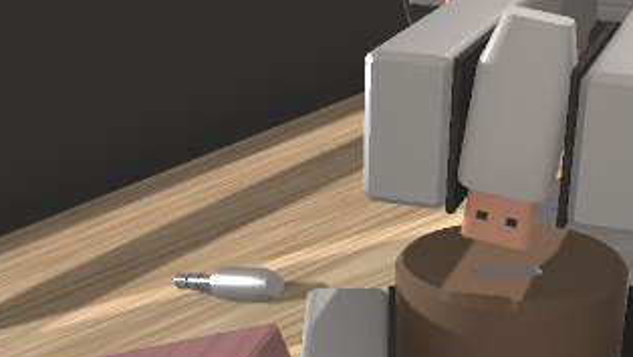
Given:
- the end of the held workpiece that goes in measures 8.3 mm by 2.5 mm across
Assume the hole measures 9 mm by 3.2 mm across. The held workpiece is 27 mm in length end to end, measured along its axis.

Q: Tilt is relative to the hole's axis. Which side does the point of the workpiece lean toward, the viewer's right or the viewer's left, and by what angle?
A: The viewer's left, 9°
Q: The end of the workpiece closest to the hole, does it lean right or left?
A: It leans left.
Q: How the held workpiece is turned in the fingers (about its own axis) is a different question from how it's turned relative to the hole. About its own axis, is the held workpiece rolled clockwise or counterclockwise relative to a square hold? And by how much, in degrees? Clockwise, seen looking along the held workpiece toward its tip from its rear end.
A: 1 degree counterclockwise
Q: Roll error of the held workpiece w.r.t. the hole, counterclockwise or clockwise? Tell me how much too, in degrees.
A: 16 degrees clockwise
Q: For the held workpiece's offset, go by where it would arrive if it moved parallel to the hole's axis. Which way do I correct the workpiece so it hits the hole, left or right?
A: right
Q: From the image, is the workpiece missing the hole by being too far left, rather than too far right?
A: Yes
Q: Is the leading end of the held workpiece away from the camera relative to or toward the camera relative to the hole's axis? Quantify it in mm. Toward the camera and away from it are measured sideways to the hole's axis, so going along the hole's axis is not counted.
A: 5.5 mm toward
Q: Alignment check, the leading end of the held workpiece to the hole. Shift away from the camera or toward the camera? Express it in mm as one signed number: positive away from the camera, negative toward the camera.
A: 5.5
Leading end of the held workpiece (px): (493, 241)
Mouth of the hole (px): (506, 271)
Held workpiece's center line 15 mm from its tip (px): (518, 120)
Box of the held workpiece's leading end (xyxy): [460, 231, 526, 251]
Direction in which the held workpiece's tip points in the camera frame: [-0.15, 0.87, 0.47]
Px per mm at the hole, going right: 7.9
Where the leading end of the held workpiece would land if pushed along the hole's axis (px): (491, 287)
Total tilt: 9 degrees
